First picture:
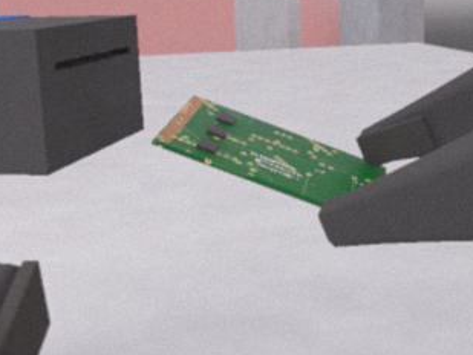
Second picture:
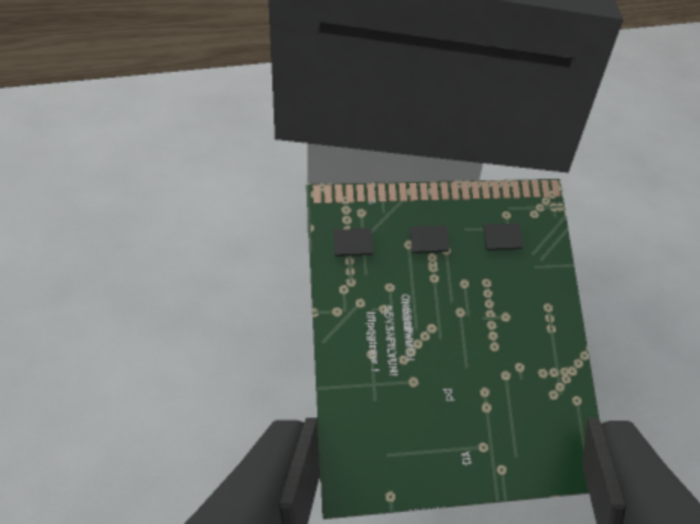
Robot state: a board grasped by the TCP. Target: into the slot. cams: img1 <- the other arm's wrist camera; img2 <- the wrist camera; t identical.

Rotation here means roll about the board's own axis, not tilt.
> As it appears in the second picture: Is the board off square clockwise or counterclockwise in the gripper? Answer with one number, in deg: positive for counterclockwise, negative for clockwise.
-7
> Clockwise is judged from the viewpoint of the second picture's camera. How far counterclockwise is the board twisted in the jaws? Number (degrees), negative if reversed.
-7
